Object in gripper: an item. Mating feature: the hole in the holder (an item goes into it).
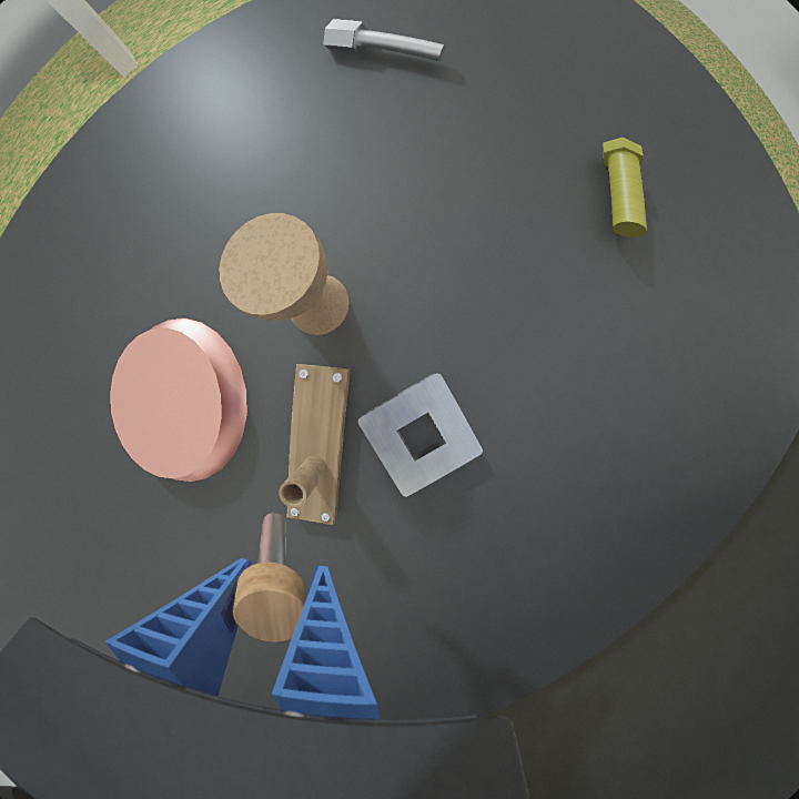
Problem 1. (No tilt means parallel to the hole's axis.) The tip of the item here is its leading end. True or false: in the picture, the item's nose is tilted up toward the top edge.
True

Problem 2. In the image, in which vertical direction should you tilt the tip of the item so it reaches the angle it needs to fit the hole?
Down

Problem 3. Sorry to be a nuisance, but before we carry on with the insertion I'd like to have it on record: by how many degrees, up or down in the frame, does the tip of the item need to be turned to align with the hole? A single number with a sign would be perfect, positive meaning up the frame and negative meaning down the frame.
-2°

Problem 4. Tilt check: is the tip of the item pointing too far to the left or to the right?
left

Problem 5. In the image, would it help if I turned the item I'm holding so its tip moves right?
Yes

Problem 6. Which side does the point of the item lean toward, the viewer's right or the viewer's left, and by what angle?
The viewer's left, 17°

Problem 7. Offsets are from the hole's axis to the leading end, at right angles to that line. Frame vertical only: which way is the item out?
Toward the bottom

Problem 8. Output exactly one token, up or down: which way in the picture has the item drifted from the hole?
down

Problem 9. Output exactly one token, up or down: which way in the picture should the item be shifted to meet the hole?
up
